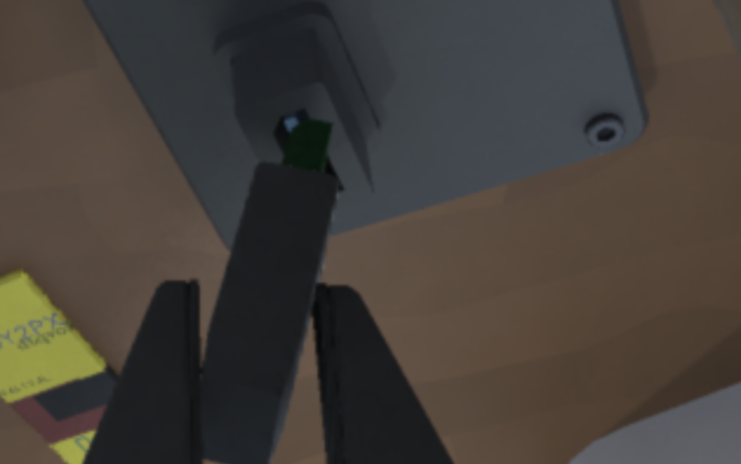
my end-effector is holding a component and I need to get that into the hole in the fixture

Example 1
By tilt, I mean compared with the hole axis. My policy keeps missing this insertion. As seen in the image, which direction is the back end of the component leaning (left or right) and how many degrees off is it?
Left, 16 degrees
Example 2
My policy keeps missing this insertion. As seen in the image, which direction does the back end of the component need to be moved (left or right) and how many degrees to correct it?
Right, 16 degrees
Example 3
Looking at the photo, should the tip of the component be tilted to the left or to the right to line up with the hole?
To the left.
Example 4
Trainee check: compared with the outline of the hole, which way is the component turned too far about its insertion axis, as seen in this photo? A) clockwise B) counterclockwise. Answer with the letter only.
A
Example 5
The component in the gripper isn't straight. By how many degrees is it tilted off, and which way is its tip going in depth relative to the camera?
4°, tip toward the camera
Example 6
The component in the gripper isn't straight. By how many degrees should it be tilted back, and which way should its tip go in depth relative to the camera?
4°, tip away from the camera
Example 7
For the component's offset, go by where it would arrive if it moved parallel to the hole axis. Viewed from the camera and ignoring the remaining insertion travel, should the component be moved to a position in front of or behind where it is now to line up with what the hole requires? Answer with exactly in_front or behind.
behind
